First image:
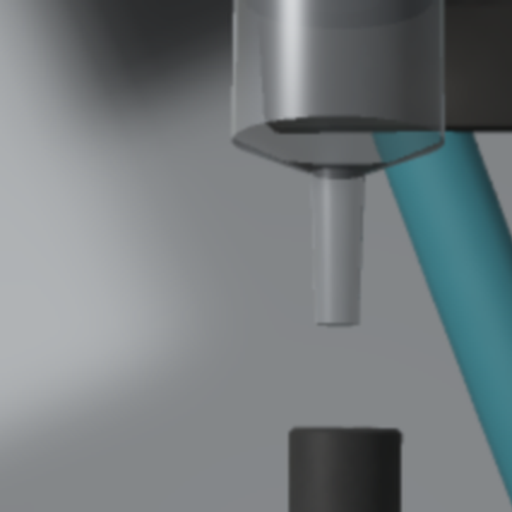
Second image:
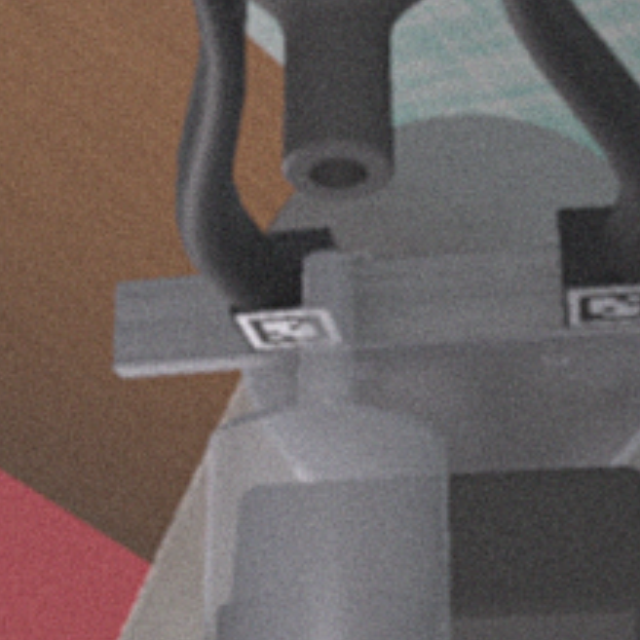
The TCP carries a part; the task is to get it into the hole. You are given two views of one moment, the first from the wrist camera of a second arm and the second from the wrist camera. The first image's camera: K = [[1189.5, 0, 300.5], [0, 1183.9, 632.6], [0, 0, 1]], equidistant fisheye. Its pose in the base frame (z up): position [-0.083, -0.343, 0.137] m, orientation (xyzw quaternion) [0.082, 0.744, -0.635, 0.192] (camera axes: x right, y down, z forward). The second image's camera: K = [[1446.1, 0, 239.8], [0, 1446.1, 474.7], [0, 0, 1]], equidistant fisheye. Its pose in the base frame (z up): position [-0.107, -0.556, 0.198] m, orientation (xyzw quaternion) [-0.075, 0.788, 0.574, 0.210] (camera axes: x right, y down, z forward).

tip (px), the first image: [337, 324]
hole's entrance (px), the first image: [345, 427]
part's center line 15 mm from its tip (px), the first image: [338, 159]
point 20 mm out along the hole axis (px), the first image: [347, 203]
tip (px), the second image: [327, 261]
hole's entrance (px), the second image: [338, 174]
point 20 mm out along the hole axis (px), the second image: [339, 383]
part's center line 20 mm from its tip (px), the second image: [327, 486]
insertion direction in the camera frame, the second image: [0.02, -0.94, 0.33]
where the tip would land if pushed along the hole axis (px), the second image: [327, 169]
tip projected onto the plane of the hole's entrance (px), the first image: [336, 427]

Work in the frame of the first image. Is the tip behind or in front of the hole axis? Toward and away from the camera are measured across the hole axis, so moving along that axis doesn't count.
behind

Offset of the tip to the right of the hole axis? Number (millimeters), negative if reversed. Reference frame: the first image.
-1

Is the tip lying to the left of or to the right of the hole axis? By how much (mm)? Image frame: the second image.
1 mm left

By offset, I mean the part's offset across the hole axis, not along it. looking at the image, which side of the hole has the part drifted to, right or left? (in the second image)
left
